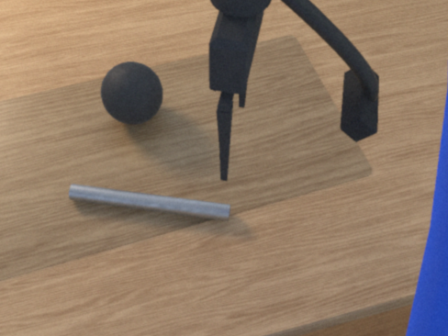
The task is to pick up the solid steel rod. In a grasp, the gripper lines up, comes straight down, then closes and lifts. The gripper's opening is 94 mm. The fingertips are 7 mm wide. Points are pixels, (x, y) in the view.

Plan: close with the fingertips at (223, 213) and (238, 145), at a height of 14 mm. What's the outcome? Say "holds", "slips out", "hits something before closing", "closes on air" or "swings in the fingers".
hits something before closing
